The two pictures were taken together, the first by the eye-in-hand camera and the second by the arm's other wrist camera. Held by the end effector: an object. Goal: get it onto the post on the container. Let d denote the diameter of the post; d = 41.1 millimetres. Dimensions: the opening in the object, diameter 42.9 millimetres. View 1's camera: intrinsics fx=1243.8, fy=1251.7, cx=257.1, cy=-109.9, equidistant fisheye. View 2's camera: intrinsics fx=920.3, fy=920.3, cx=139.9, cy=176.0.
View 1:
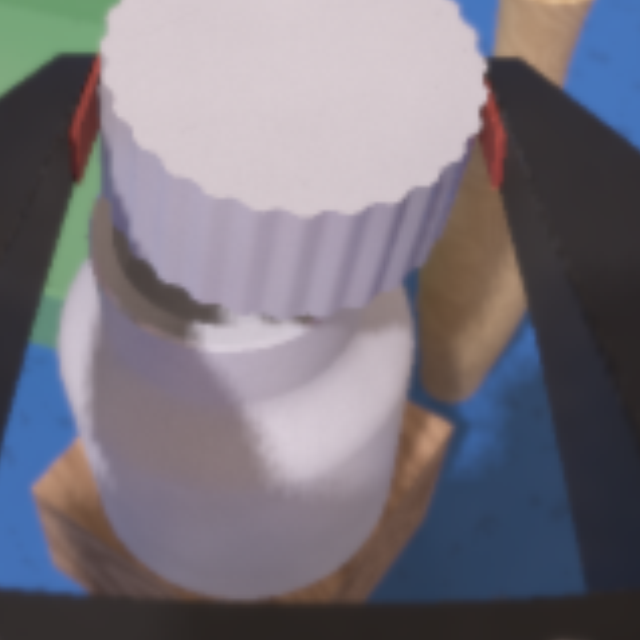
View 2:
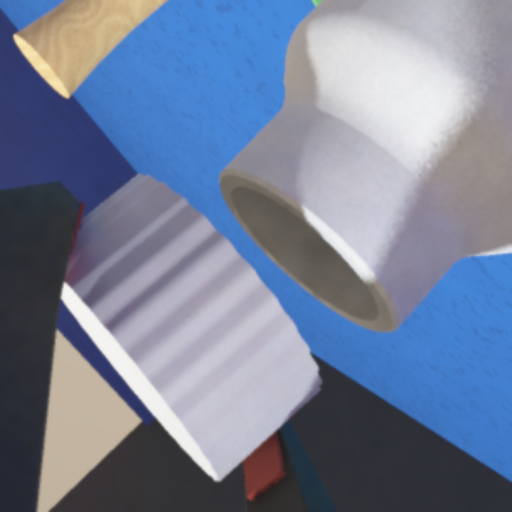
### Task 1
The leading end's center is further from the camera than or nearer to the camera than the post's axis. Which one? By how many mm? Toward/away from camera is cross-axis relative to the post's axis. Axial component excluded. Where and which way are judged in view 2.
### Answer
nearer, 2.6 mm

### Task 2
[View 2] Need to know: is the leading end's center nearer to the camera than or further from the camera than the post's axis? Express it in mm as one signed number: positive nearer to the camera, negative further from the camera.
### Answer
2.6

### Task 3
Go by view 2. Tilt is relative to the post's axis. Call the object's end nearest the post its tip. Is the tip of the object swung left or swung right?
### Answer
It's swung right.

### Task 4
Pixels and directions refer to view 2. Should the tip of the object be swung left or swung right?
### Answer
It should be swung left.

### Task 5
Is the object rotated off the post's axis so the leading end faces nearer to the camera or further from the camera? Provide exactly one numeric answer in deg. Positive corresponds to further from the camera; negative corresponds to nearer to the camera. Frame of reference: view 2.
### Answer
2

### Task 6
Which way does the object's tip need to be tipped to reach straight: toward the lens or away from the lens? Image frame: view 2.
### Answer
Toward the lens, by 2°.

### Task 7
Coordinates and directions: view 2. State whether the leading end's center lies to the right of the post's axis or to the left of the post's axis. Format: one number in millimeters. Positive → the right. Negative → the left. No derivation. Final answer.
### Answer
-6.6

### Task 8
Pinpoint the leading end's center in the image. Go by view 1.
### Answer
(276, 168)

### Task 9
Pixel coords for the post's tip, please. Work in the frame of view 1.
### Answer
(228, 225)

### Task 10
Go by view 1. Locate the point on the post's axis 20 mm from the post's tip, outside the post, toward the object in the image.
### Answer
(222, 139)

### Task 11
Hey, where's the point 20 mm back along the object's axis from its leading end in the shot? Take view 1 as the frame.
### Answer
(294, 68)

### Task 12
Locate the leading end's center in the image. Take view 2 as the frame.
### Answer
(223, 283)

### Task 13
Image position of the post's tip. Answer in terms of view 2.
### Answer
(301, 254)

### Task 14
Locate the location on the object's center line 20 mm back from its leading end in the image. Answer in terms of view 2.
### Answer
(134, 358)

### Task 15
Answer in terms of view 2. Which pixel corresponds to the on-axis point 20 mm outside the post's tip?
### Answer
(226, 336)

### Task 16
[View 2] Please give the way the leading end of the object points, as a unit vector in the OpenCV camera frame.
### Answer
[0.77, -0.61, 0.20]

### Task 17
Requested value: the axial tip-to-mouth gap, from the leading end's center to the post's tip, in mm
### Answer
14.0 mm

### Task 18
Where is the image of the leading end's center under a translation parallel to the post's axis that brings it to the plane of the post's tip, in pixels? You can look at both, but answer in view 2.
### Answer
(276, 226)

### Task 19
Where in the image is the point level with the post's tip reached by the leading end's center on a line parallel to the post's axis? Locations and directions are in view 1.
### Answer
(277, 226)

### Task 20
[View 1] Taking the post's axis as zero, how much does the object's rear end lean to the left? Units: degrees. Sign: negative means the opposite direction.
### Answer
-7
